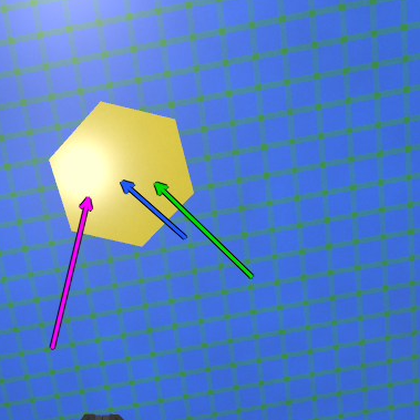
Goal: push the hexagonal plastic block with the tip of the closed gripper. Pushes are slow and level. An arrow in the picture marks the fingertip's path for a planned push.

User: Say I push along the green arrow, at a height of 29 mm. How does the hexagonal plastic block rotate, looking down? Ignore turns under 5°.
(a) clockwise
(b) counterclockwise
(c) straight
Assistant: b
